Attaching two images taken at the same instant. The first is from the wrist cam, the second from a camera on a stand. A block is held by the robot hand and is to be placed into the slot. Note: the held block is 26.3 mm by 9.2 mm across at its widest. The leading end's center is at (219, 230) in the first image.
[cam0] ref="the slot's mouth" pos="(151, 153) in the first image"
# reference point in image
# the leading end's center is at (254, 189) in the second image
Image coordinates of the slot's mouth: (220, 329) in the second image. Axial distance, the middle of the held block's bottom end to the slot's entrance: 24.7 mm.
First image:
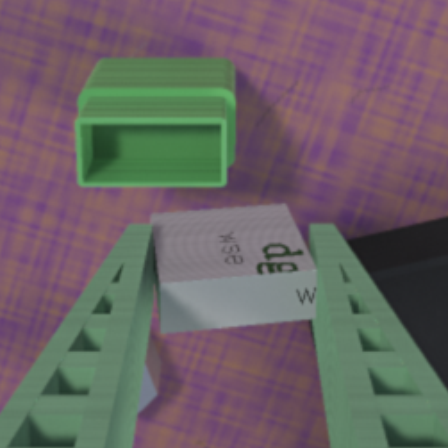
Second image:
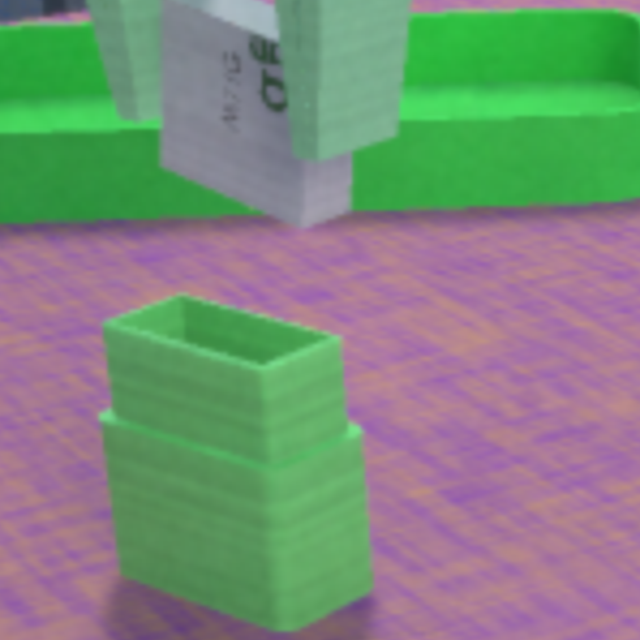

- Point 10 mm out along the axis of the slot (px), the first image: (146, 172)
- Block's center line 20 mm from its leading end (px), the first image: (235, 288)
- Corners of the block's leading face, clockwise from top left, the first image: (150, 213), (285, 203), (284, 246), (151, 257)
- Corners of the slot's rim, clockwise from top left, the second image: (110, 322), (181, 295), (332, 336), (262, 365)
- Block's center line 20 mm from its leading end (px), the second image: (258, 45)
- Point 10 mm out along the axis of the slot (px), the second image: (213, 262)
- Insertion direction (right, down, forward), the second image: [0.01, 0.89, 0.46]
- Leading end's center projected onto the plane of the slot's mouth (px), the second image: (270, 361)
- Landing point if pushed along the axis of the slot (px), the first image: (220, 175)
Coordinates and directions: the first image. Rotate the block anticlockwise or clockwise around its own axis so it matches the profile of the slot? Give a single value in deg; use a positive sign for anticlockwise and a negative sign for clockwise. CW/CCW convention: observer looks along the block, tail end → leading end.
0.0
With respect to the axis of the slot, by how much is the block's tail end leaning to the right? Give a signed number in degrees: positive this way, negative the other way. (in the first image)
+9.1
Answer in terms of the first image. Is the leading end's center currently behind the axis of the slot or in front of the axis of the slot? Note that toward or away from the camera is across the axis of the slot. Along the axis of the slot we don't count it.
Behind
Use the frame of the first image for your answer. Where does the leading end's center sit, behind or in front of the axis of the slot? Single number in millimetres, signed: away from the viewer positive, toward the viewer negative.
+3.1
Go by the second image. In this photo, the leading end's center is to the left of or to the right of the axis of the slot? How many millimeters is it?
Right, 6.6 mm
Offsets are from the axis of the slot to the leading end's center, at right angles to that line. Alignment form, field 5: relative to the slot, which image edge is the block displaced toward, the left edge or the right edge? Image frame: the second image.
Right edge
